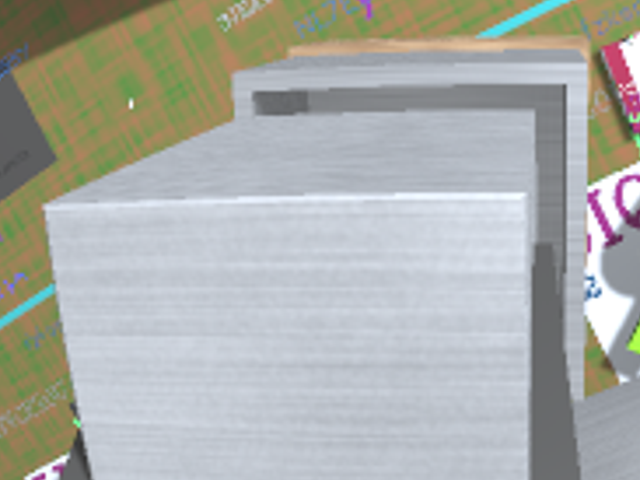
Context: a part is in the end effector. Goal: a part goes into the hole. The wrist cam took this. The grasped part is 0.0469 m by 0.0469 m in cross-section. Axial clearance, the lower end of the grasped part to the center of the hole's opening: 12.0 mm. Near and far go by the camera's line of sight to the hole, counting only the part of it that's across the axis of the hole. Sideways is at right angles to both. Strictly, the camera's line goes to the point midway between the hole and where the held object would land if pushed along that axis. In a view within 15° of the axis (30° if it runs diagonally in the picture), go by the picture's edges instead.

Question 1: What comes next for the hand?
It's lined up and straight, so slide it straight in.
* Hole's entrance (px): [410, 241]
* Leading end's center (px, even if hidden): [390, 256]
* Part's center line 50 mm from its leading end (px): [319, 379]
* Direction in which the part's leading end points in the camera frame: [0.00, -0.33, 0.94]
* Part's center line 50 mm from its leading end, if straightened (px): [319, 380]
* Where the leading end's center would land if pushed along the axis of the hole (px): [402, 237]
